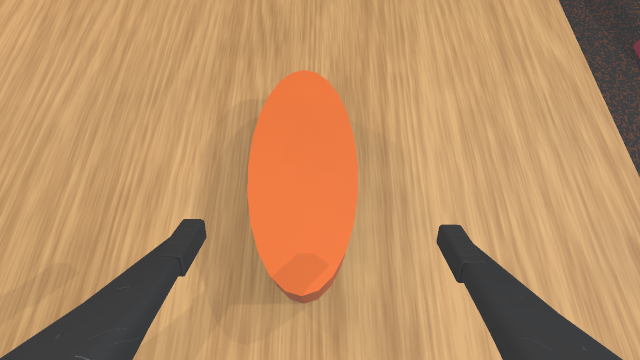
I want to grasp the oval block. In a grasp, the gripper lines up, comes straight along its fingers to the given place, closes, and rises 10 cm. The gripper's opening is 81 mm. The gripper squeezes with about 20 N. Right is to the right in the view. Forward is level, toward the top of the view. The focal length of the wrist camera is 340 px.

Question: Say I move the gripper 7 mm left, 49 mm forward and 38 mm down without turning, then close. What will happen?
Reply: It's held firmly, and lifts cleanly.

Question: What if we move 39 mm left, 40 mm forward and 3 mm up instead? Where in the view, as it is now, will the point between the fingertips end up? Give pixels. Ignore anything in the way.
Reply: [222, 130]

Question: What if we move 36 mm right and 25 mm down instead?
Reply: [408, 249]

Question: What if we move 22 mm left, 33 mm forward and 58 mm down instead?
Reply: [280, 204]
